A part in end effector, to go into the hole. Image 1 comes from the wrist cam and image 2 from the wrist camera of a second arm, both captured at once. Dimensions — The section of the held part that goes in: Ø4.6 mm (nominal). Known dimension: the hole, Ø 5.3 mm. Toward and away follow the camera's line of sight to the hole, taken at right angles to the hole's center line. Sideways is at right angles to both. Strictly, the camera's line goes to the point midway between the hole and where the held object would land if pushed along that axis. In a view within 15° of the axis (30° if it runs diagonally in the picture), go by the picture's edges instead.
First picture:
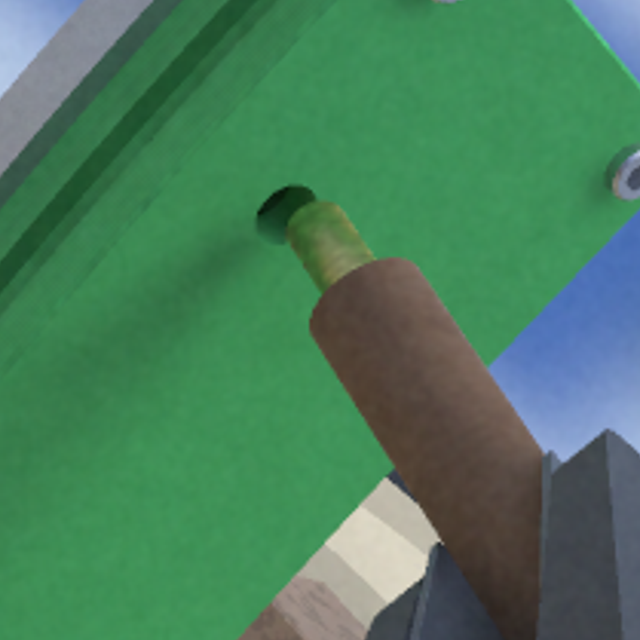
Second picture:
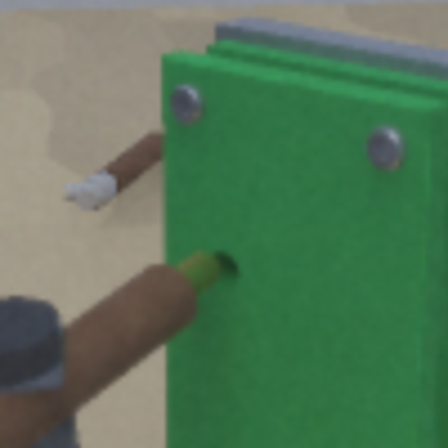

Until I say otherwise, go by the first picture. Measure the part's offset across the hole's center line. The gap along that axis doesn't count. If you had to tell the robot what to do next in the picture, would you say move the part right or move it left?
I'd say move it left.
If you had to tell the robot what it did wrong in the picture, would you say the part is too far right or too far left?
I'd say it's too far right.
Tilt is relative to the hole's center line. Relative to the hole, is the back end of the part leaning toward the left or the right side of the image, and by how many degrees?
Toward the left side, 8 degrees
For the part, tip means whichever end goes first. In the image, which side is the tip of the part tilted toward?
Right
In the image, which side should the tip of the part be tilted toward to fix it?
Left
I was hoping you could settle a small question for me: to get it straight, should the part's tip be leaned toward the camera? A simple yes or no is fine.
No
